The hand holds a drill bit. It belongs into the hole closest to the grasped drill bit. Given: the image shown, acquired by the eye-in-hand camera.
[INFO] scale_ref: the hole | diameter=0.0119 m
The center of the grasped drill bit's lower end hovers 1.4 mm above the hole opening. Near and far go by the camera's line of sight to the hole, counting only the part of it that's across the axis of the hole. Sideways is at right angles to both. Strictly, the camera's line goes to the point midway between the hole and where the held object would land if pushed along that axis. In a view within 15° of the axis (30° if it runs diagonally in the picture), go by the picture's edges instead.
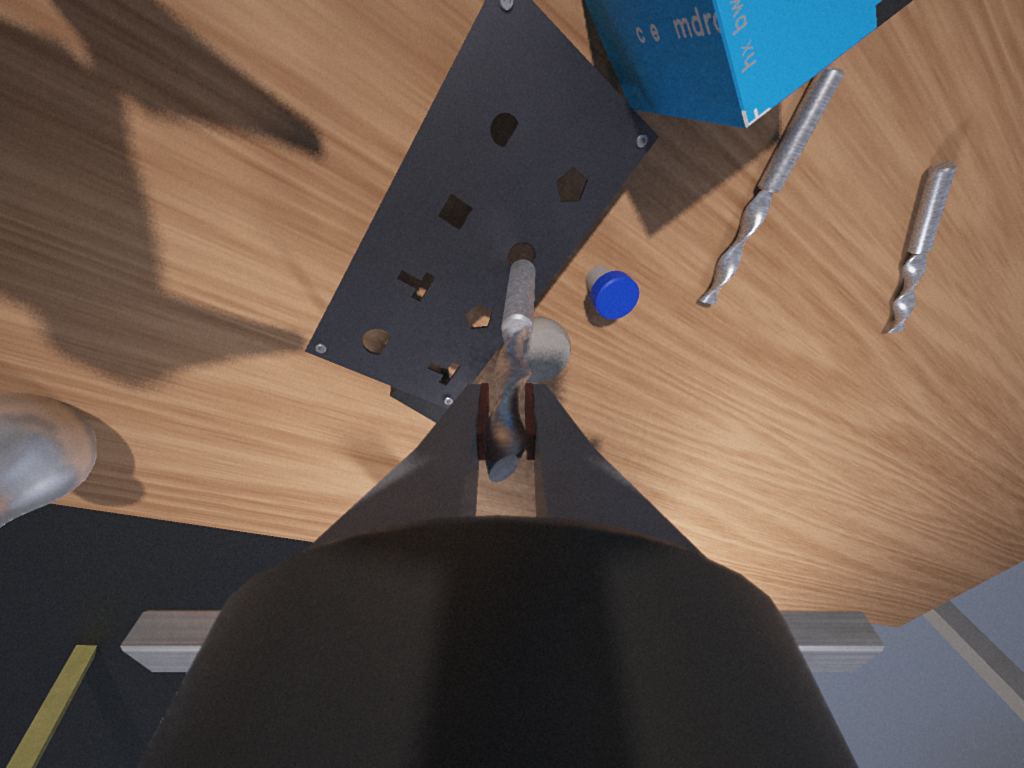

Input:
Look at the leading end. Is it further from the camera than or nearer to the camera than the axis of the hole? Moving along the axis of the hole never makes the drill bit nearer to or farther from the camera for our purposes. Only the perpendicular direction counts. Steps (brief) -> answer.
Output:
Leading end at (522, 270), hole at (521, 256)
Gap along the axis ≈ 1.4 mm
Pushed straight in, it lands at (522, 269)
Its miss has a component of 10.6 px further from the camera
Scale that way ≈ 2.03 px/mm
Offset = 10.6 / 2.03 = 5.2 mm
Answer: Further
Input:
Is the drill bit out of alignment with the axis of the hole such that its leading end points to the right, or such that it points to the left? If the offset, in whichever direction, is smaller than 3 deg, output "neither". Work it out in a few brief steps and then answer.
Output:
Leading end at (522, 270)
50 mm back along its center line: (517, 326)
If it were straight, that would be at (553, 321)
The difference has a component of 32.5 px to the left
At about 2.74 px/mm, that's 32.5 / 2.74 = 11.9 mm
Its rear end leans asin(11.9 / 50) = 14° that way, so its leading end points to the right
Answer: Right
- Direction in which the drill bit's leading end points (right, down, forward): [0.06, -0.62, 0.78]
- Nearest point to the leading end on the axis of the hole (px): (522, 257)
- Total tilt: 15 deg
